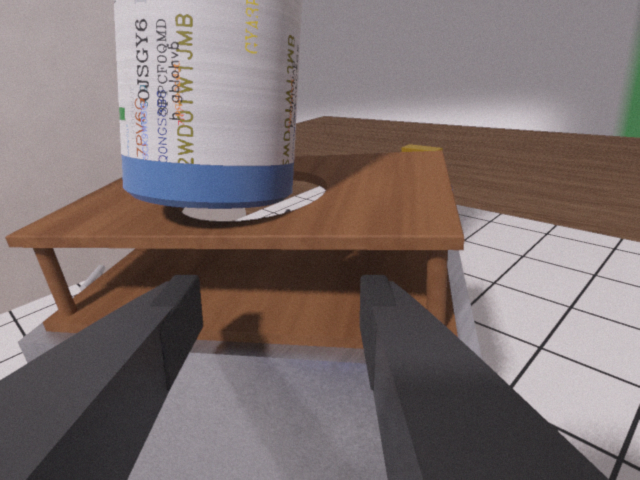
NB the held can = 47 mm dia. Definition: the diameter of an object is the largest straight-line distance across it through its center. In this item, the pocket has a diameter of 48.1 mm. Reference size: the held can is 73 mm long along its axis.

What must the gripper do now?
Swing the held can's top 11° to the left and 8° nearer to the camera, pivoting on its lower end. Shift the held can 12.7 mm to the right and 11.8 mm further from the camera. Then slide it straight in.
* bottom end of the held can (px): (211, 194)
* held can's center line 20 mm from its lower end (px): (211, 123)
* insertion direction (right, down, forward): [0.09, 0.90, 0.42]
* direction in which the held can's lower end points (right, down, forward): [-0.07, 0.97, 0.25]
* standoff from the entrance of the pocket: 5.2 mm
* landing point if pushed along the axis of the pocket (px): (215, 210)
